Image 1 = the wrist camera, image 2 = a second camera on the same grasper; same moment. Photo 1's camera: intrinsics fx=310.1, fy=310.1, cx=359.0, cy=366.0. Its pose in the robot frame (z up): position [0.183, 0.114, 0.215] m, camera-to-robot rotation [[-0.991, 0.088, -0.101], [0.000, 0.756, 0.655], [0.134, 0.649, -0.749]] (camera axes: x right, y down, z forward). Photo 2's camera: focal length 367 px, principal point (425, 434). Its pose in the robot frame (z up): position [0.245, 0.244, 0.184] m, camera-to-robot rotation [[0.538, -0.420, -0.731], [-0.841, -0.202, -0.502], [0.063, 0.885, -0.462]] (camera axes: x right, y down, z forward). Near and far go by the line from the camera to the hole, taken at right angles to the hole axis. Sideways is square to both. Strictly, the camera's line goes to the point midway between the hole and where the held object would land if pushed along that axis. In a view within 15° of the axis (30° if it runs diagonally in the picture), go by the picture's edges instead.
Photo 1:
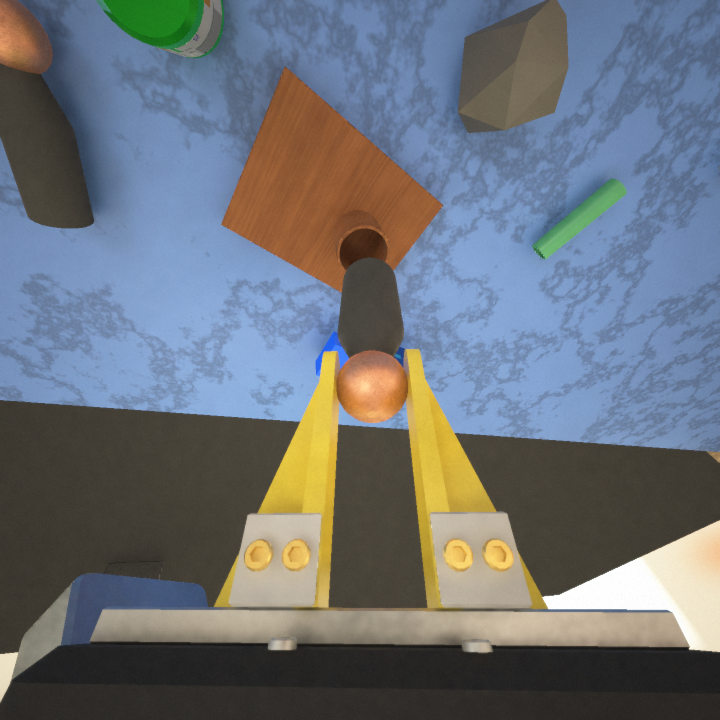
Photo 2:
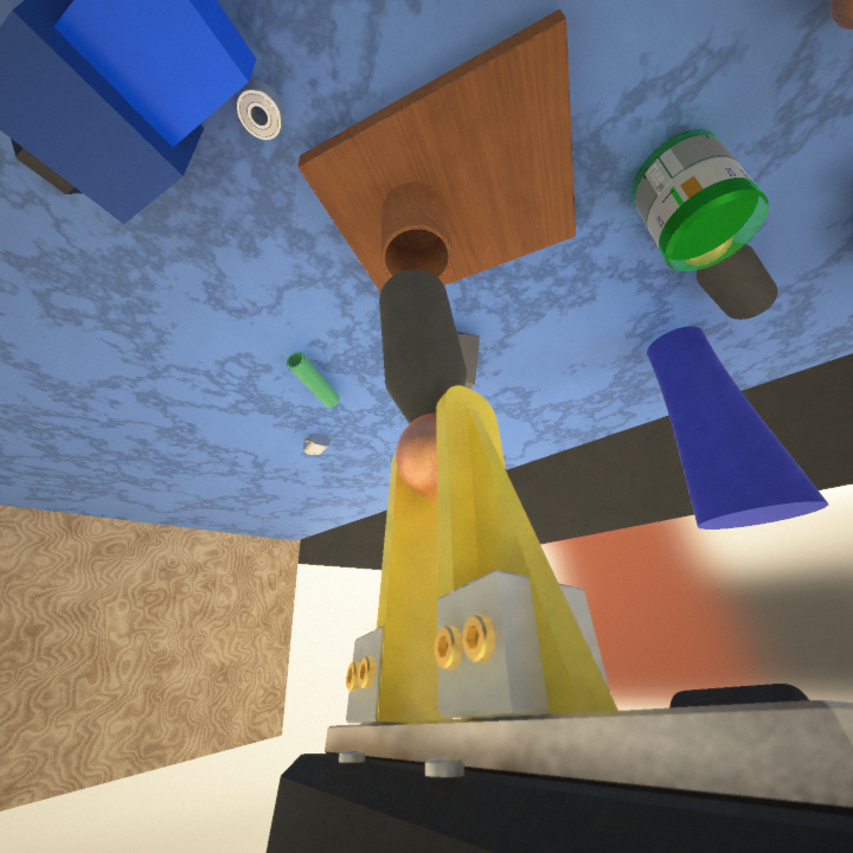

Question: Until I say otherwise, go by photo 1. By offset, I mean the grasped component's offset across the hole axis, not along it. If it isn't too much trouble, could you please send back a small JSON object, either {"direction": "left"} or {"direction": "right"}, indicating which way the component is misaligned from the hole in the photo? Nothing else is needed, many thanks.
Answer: {"direction": "left"}
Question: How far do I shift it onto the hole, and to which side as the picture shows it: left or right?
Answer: 2.4 mm to the right
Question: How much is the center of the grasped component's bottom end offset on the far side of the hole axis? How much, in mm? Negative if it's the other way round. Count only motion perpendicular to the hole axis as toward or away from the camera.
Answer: 3.4
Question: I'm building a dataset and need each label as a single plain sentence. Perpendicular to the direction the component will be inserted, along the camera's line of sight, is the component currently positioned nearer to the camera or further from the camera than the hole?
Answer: It is positioned further from the camera.
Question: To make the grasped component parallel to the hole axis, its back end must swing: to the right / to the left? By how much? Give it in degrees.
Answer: right, 8°
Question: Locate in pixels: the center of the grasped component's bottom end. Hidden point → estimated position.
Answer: (369, 283)
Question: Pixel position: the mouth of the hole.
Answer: (363, 253)
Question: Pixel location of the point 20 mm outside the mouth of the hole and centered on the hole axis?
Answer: (369, 268)
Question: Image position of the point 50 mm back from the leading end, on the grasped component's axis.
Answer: (371, 344)
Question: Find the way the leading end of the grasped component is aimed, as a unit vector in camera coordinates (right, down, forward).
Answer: [0.01, -0.68, 0.74]
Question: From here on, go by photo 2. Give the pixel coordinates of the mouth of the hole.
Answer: (416, 259)
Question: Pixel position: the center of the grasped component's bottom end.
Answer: (413, 300)
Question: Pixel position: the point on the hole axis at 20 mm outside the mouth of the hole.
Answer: (419, 291)
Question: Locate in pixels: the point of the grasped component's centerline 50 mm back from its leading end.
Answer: (428, 395)
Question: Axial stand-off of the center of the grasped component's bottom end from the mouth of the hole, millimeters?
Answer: 28.7 mm
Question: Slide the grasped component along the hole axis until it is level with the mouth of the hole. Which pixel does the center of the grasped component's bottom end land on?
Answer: (410, 253)
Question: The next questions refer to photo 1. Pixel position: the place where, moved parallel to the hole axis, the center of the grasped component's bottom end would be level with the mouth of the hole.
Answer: (361, 260)
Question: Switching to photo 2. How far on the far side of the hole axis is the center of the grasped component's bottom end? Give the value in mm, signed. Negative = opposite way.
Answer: -3.2
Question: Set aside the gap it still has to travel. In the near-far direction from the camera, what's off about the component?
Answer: It's too near the camera.
